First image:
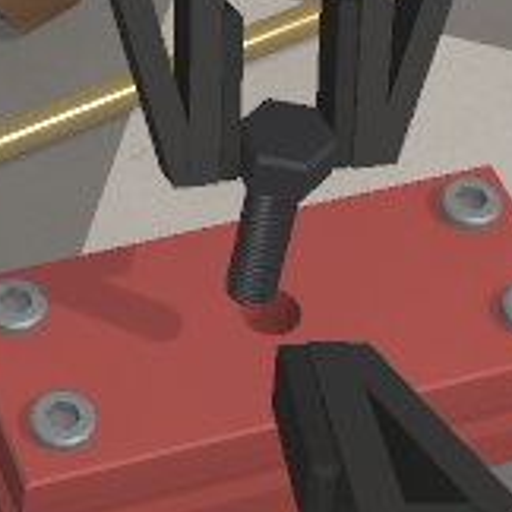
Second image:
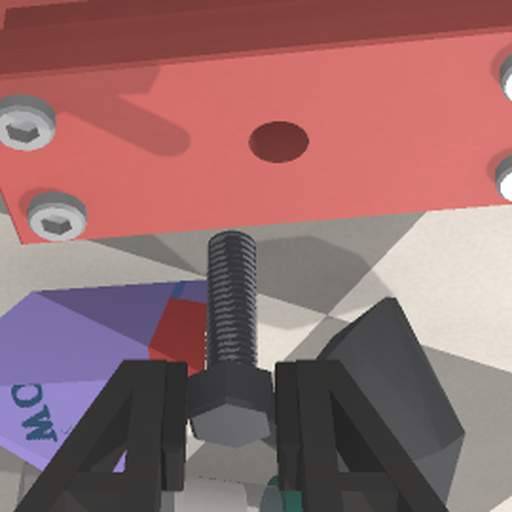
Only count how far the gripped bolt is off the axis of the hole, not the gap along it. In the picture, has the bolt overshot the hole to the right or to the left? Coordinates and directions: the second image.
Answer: It has overshot to the left.
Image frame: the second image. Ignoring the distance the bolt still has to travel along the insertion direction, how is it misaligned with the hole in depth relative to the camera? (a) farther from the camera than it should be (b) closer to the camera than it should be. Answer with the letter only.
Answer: a
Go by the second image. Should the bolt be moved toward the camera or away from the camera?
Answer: toward the camera
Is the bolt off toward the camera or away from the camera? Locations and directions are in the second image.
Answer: away from the camera
